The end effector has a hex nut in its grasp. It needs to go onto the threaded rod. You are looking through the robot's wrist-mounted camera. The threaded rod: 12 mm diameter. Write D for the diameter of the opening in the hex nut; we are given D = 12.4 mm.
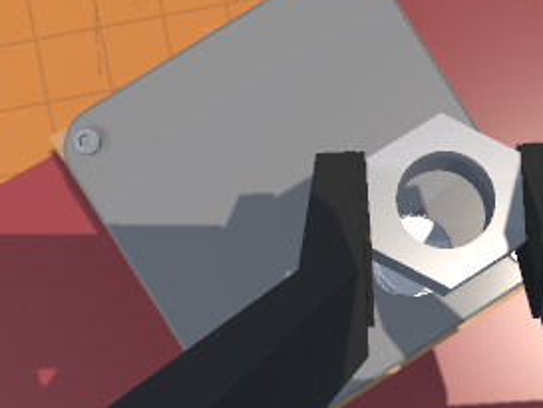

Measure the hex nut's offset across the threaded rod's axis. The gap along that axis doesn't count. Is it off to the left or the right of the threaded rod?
right
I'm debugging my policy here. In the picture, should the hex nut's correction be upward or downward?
Downward
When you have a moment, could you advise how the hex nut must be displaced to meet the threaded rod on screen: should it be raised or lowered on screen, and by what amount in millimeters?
Lowered, 5 mm
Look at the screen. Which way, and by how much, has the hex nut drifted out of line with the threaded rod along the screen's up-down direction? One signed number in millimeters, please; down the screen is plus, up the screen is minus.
-5 mm
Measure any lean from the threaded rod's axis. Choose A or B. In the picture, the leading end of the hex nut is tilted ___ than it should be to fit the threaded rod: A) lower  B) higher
A
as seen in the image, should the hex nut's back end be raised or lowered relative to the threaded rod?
it should be lowered.
